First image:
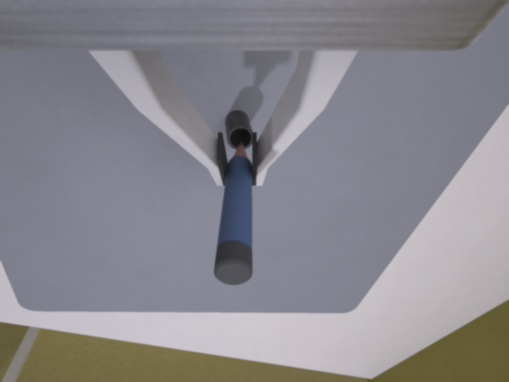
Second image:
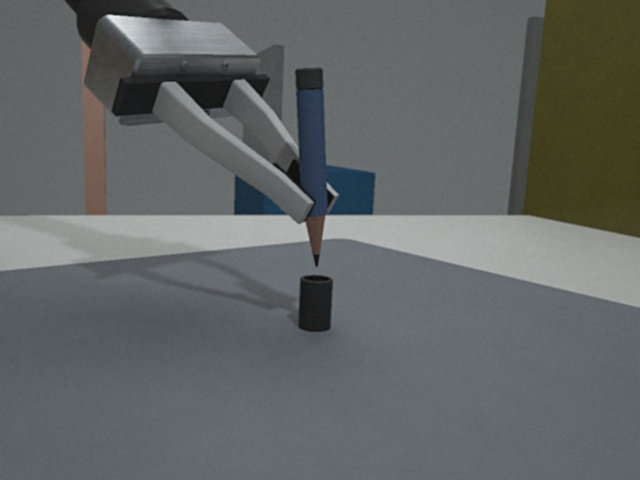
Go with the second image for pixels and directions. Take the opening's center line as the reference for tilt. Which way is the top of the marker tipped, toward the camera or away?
toward
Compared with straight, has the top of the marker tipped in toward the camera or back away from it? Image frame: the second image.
It has tipped 6 degrees in toward the camera.
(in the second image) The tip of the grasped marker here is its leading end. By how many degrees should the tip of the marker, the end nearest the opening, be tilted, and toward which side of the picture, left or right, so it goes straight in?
5° to the left
